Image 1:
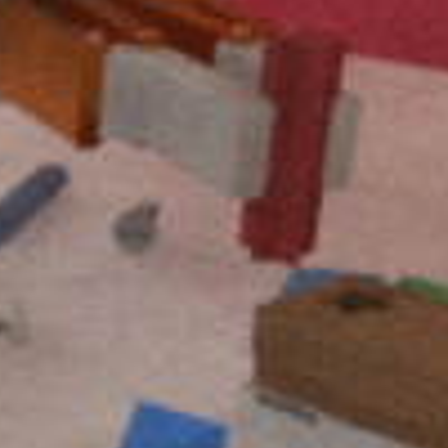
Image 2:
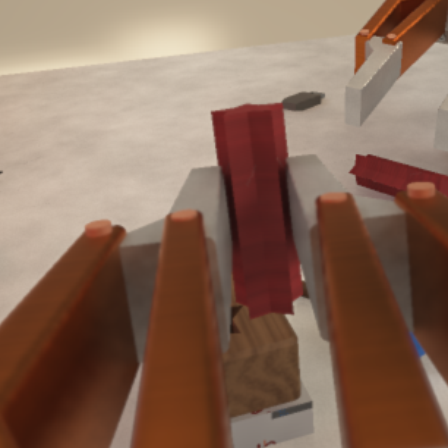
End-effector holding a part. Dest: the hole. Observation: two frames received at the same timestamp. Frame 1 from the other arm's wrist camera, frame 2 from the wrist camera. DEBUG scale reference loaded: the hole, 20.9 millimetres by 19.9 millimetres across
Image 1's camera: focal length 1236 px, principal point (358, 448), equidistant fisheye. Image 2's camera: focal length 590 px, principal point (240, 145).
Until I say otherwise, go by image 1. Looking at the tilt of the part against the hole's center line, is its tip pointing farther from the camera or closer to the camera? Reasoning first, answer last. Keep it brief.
If it were straight, the part would be seen about 73° from end-on
It's seen about 67° from end-on
Its upper end leans 73 - 67 = 6° closer to the camera, so its tip points farther from the camera
Answer: Farther

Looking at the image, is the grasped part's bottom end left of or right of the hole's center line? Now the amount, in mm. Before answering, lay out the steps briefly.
Tip at (275, 252), hole at (360, 301)
Gap along the axis ≈ 11.8 mm
Pushed straight in, it lands at (274, 300)
Its miss has a component of 86.1 px left
Scale that way ≈ 4.27 px/mm
Offset = 86.1 / 4.27 = 20.2 mm
Answer: 20.2 mm left

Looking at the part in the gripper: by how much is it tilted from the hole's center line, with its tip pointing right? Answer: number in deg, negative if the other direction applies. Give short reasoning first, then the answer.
Tip at (275, 252)
50 mm back along its center line: (305, 43)
If it were straight, that would be at (279, 37)
The difference has a component of 26.8 px right
At about 4.6 px/mm, that's 26.8 / 4.6 = 5.8 mm
Its upper end leans asin(5.8 / 50) = 7° that way, so its tip points left
Answer: -7

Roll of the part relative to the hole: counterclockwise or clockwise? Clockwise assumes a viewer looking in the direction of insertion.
Clockwise
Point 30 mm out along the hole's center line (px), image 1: (365, 177)
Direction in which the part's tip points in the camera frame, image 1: [-0.16, 0.84, 0.52]
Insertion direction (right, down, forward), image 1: [-0.04, 0.90, 0.44]
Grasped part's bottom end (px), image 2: (270, 303)
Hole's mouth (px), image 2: (211, 320)
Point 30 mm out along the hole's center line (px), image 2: (200, 226)
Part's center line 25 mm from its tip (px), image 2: (259, 212)
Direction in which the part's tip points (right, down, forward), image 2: [0.12, 0.97, 0.20]
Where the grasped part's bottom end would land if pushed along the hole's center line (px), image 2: (273, 340)

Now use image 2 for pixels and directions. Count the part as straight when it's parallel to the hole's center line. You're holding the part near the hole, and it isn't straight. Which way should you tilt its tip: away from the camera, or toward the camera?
away

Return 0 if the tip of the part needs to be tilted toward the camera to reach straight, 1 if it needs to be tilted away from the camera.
1
